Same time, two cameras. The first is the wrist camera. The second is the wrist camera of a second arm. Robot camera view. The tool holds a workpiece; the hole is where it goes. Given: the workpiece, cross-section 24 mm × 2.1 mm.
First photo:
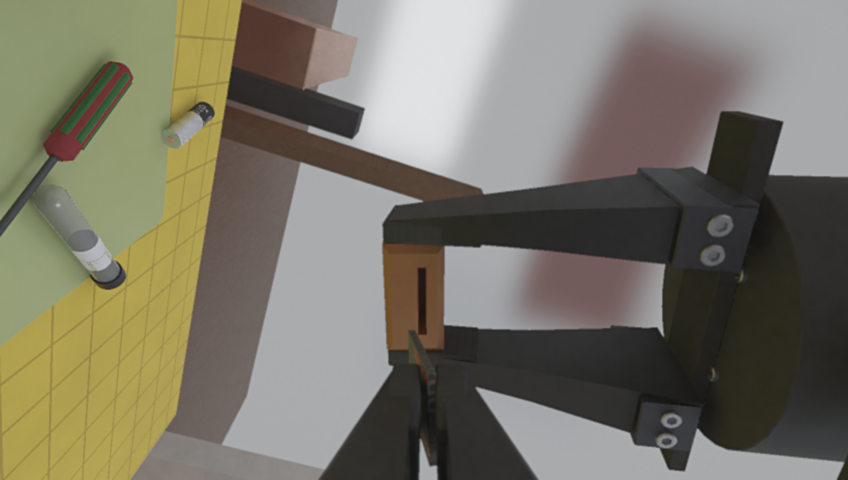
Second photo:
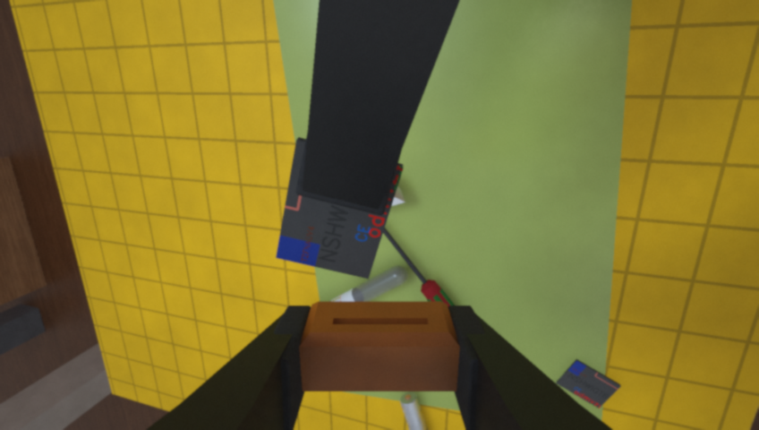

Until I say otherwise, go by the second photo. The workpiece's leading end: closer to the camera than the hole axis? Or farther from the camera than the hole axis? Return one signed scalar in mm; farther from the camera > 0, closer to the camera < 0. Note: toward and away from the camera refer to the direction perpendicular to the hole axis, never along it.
4
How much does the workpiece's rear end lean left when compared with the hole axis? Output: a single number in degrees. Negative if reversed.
-14.0
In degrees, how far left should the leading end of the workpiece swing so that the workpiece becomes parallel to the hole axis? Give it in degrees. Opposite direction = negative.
-14.0
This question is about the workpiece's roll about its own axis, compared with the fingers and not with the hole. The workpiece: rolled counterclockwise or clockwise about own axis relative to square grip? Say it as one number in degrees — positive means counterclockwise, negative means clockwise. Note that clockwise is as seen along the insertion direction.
1.4
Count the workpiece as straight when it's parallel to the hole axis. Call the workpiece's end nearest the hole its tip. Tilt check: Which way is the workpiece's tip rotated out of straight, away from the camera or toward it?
The tip is rotated 11.8° away from the camera.
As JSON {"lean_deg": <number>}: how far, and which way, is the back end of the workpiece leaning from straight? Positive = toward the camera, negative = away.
{"lean_deg": 11.8}
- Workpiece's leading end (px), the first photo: [412, 367]
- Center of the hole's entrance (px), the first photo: [422, 302]
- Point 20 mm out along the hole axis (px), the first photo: [421, 337]
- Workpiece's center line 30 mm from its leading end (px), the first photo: [430, 415]
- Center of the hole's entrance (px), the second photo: [380, 321]
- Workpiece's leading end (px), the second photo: [323, 266]
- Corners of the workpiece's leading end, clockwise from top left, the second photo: [277, 253], [368, 274], [368, 279], [275, 258]
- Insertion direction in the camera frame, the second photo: [0.00, 0.95, 0.31]
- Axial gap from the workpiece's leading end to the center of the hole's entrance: 14 mm
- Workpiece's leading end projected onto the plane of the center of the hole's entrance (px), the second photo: [325, 315]
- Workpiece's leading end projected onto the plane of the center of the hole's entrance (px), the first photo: [413, 340]
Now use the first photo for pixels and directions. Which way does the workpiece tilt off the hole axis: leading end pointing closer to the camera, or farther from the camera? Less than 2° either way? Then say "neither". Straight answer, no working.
Farther
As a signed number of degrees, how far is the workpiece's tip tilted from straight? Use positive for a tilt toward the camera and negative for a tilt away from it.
-15.5°
